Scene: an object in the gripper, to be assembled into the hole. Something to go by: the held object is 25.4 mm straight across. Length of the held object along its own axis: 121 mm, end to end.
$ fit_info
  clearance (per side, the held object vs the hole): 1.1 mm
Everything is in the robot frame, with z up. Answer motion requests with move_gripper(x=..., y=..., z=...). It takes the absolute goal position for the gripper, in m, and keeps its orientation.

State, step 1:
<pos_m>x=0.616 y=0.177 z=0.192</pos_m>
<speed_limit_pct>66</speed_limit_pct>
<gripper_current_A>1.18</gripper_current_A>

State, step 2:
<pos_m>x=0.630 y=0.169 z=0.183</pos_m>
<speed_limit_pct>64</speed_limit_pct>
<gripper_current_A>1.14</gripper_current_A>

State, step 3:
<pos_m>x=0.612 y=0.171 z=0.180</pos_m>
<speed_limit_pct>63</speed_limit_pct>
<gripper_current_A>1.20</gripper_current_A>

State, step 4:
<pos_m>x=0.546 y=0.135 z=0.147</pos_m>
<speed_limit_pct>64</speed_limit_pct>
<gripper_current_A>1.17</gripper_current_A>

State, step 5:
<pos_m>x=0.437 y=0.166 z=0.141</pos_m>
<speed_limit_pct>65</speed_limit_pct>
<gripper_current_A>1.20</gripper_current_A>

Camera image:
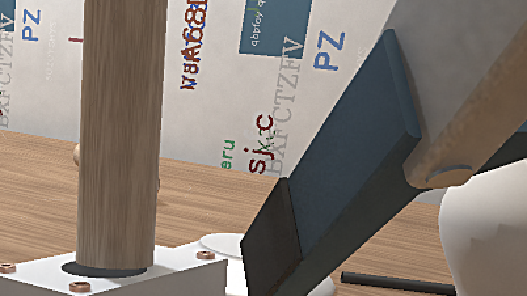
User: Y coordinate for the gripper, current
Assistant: 0.166

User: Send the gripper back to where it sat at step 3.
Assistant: move_gripper(x=0.612, y=0.171, z=0.180)
